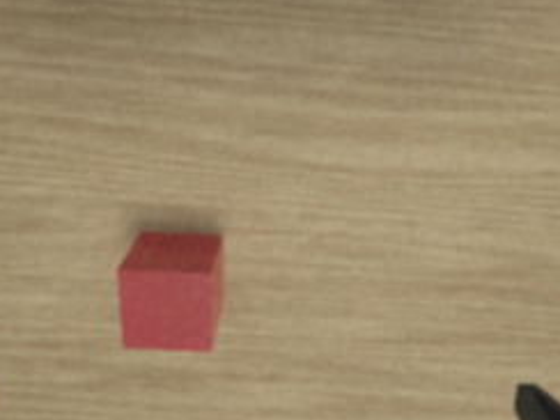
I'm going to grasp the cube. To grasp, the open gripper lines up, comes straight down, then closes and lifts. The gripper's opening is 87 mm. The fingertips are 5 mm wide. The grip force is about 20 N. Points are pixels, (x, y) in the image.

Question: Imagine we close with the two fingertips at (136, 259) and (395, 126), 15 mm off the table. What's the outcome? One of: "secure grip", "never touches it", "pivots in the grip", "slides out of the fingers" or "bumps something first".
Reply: bumps something first
